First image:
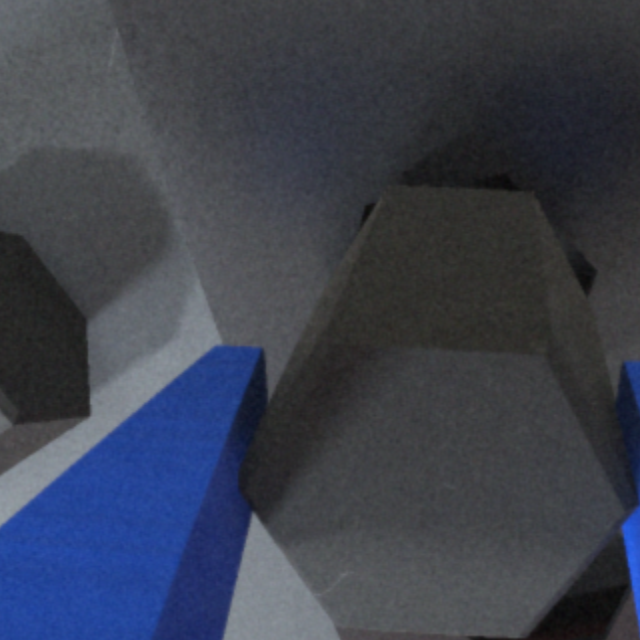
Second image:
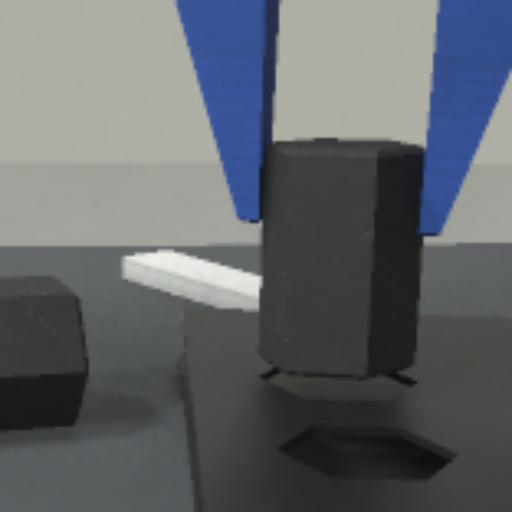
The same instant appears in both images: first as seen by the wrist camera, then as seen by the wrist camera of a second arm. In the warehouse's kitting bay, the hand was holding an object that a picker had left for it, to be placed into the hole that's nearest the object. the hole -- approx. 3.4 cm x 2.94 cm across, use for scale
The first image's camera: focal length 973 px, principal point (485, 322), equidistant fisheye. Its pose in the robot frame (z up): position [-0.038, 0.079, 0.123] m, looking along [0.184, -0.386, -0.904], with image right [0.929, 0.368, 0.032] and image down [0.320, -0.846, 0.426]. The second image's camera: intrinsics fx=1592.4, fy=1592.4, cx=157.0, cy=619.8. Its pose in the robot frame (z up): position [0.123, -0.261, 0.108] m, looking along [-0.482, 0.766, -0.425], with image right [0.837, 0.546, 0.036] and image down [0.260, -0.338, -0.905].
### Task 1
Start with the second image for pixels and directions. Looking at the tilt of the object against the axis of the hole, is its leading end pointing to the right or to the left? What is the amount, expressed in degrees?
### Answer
2° right
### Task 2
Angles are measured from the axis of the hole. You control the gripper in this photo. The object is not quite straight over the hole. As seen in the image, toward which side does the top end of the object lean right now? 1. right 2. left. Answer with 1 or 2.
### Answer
2
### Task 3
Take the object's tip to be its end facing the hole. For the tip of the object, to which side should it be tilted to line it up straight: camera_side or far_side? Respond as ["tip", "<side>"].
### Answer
["tip", "far_side"]
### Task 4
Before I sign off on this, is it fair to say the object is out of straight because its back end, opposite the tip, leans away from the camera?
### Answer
Yes
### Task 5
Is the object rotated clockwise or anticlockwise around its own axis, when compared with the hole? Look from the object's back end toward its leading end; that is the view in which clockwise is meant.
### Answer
Clockwise
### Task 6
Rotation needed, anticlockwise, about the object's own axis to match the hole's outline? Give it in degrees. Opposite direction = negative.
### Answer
16
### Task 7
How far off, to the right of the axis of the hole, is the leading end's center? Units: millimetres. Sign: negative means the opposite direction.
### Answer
-0.8
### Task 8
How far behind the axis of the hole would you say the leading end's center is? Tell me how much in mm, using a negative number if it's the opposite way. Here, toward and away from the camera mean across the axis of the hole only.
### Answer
1.1
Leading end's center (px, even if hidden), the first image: (456, 302)
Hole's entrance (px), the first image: (463, 300)
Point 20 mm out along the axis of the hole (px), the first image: (465, 378)
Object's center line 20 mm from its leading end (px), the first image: (448, 372)
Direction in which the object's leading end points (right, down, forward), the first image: [0.01, -0.37, 0.93]
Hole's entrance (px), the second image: (338, 379)
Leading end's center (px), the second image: (335, 364)
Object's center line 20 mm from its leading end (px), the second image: (339, 268)
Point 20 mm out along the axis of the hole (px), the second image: (346, 284)
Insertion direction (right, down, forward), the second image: [-0.04, 0.90, 0.42]
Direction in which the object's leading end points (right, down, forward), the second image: [0.00, 0.93, 0.36]
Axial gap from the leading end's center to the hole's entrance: 2.8 mm
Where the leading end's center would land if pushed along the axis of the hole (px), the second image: (334, 377)
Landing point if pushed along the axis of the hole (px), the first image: (456, 293)
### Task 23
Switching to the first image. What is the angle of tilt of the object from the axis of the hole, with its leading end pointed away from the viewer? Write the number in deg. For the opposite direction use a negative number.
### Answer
3
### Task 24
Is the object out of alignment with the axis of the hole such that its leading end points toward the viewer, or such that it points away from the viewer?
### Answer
Away
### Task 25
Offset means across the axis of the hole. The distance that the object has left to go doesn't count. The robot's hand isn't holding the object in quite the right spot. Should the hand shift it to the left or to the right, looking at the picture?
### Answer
It should shift it to the right.
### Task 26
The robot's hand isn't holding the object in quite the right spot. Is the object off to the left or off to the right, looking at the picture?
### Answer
It's off to the left.
